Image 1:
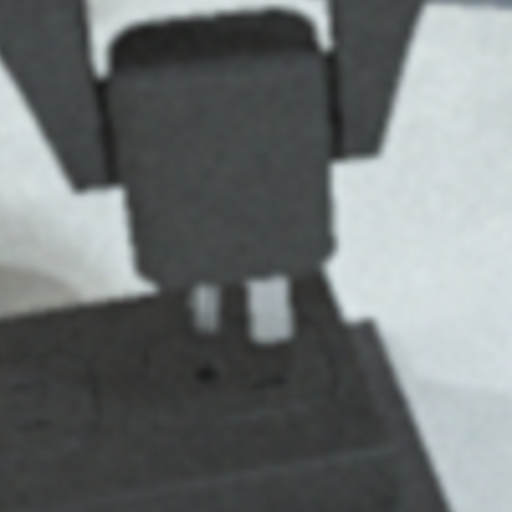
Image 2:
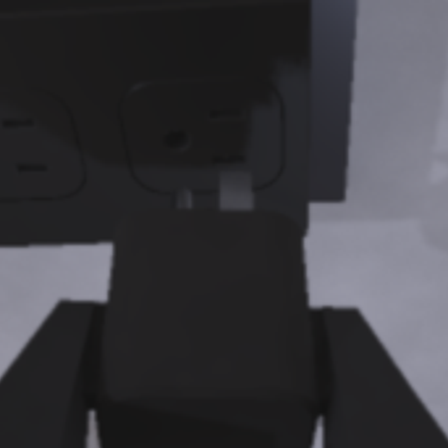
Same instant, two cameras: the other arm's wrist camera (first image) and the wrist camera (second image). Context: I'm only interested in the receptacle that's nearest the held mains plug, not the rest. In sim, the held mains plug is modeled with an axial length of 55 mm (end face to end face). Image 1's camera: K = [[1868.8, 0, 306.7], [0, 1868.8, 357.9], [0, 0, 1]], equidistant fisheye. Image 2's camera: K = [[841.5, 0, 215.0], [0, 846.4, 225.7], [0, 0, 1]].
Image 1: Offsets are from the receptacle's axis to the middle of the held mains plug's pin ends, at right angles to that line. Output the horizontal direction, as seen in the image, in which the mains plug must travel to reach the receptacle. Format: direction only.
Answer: left
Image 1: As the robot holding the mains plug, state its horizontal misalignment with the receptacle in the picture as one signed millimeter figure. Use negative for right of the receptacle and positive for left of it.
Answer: -1.4 mm
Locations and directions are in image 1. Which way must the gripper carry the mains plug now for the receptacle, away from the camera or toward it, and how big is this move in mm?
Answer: Away from the camera, 4.2 mm.
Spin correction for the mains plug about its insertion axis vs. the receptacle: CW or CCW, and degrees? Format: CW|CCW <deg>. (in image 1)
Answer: CCW 5
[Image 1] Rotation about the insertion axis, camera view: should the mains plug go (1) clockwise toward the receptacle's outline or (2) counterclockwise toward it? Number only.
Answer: 2
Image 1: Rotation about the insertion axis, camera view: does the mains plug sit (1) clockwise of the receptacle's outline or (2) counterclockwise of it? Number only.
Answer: 1
